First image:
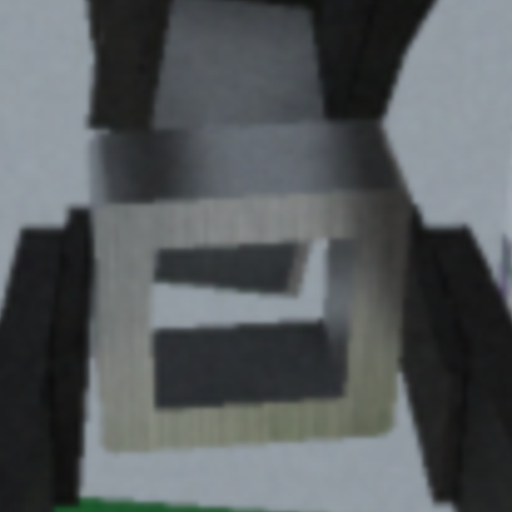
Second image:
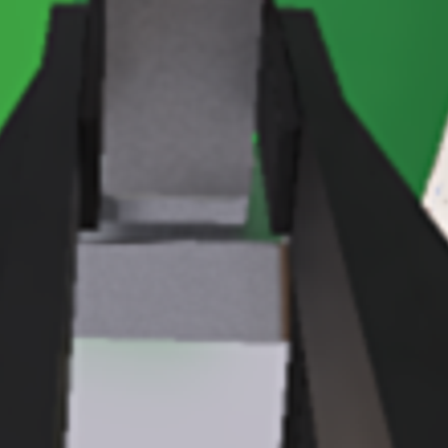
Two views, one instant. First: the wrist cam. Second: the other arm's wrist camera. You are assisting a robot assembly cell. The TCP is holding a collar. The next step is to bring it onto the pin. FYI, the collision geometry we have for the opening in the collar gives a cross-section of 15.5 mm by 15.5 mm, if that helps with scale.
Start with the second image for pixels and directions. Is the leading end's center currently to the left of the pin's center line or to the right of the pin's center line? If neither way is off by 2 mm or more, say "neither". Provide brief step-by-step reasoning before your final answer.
Leading end at (175,187), pin at (173,171)
Gap along the axis ≈ 1.9 mm
Pushed straight on, it lands at (176,171)
Its miss has a component of 2.6 px to the right
Scale that way ≈ 9.67 px/mm
Offset = 2.6 / 9.67 = 0.3 mm
Final answer: neither
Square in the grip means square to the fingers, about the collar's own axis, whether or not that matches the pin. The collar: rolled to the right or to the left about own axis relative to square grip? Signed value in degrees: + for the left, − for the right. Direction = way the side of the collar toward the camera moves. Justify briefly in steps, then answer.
Across its leading end, its midline runs from (63,186) to (290,189)
Square in the fingers, that would run from (63,186) to (290,189)
So it's rolled about 0°
Final answer: 0
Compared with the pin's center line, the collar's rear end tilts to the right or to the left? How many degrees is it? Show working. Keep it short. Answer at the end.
Leading end at (175,187)
10 mm back along its center line: (179,273)
If it were straight, that would be at (172,270)
The difference has a component of 7.8 px to the right
At about 9.42 px/mm, that's 7.8 / 9.42 = 0.8 mm
Its rear end leans asin(0.8 / 10) = 5° that way, so its leading end points to the left
Final answer: right, 5 degrees
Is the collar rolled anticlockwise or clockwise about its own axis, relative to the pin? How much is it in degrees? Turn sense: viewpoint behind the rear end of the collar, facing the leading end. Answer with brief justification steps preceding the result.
Across its leading end, its midline runs from (63,186) to (290,189)
Matched to the pin, that would run from (61,193) to (290,182)
So it's rolled about 8° anticlockwise
Final answer: anticlockwise, 8 degrees
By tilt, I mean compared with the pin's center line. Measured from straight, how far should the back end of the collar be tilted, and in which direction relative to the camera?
4°, away from the camera
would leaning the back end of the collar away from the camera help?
yes
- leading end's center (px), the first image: (234,249)
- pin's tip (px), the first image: (230,234)
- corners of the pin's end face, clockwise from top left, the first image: (172,171), (311,187), (285,294), (153,280)
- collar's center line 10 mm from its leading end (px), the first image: (250,320)
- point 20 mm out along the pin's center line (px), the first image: (239,397)
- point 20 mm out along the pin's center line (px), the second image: (167,333)
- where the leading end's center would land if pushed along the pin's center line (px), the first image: (233,235)
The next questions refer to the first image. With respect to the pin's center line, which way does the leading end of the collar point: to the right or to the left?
left
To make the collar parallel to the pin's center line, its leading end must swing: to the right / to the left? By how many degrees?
right, 5 degrees
